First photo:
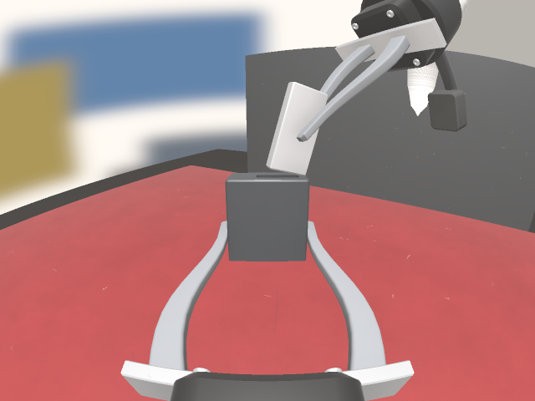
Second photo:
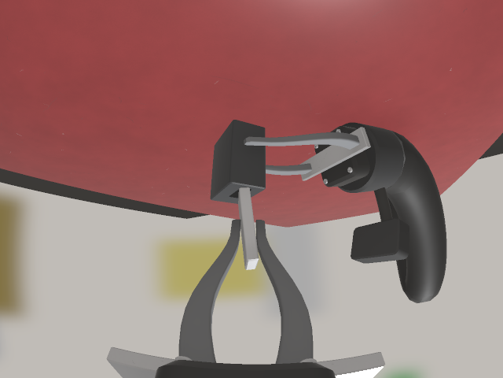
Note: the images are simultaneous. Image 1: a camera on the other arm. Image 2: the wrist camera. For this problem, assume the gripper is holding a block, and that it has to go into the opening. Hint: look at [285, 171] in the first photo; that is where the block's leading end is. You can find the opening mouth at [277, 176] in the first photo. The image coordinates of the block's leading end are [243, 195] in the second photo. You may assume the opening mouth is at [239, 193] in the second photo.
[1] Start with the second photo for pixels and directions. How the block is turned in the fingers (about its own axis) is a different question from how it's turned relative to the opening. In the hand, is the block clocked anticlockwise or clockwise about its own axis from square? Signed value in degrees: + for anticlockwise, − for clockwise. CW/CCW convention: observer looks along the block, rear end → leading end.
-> -3

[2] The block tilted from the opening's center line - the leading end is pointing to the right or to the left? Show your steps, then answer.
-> Leading end at [243, 195]
30 mm back along its center line: [248, 238]
If it were straight, that would be at [242, 240]
The difference has a component of 5.8 px to the right
At about 1.6 px/mm, that's 5.8 / 1.6 = 3.6 mm
Its rear end leans asin(3.6 / 30) = 7° that way, so its leading end points to the left
Answer: Left

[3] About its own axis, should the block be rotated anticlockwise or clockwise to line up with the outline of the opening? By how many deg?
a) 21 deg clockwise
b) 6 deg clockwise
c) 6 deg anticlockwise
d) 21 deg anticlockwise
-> a

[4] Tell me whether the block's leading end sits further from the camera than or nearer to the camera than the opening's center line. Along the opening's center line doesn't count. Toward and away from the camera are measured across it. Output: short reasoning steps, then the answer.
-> The second photo: leading end at [243, 195], opening at [239, 193]
The first photo: leading end at [285, 171], opening at [277, 176]
Let g be the gap along the axis, d the offset away from the second photo's camera, and s the offset to the right in the second photo
s ≈ 2.6 mm
In the second photo it looks 1.6 mm out along the axis: 0.95 g + 0.3 d = 1.6
In the first photo it looks 4.5 mm across the axis (right is positive): -0.91 d + 0.43 s = 4.5
Solving: g = 2.9 mm, d = -3.7 mm
Answer: Nearer

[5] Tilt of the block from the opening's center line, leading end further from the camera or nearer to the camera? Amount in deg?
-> 13 deg further

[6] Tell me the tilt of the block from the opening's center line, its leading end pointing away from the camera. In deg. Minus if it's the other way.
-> 13
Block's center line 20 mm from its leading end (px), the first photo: [295, 136]
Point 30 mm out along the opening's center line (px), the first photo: [277, 121]
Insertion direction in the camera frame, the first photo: [0.00, 0.97, 0.26]
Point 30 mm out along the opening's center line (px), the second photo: [238, 237]
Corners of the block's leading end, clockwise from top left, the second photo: [240, 187], [248, 187], [246, 202], [239, 203]
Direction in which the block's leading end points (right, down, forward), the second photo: [-0.11, -0.85, 0.52]
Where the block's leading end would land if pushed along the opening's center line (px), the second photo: [243, 191]
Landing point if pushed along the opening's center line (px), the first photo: [285, 176]
